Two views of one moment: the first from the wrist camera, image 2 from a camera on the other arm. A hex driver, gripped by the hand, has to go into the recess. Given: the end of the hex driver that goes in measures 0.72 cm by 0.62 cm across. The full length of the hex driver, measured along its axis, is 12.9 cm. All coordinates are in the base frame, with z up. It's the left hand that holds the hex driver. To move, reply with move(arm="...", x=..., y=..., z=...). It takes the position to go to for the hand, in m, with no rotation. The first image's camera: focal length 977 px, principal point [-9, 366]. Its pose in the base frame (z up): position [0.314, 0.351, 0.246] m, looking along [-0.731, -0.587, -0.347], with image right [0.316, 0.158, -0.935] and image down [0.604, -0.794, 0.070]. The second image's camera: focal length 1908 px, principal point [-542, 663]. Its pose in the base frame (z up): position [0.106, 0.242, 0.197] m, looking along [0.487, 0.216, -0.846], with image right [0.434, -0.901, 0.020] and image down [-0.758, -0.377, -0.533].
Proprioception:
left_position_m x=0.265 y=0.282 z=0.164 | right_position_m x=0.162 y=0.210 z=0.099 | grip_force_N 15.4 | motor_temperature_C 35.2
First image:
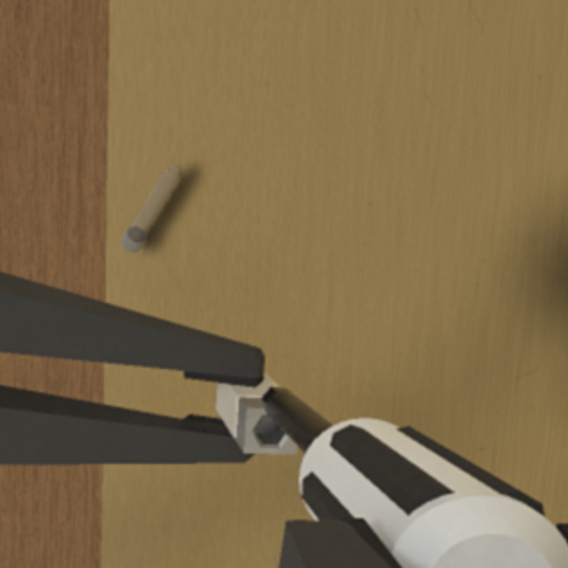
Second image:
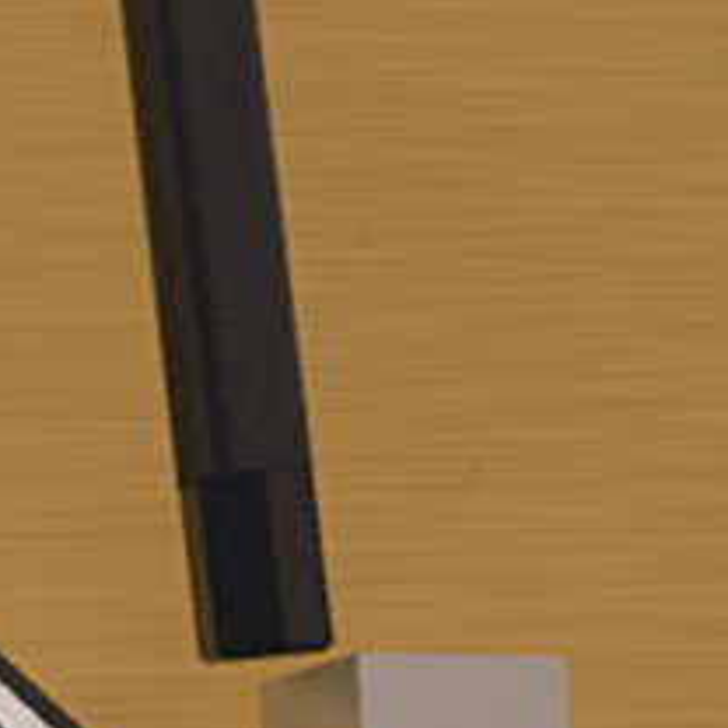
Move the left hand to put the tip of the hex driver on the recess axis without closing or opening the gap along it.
move(arm="left", x=0.268, y=0.275, z=0.164)
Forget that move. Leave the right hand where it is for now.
move(arm="right", x=0.162, y=0.210, z=0.099)
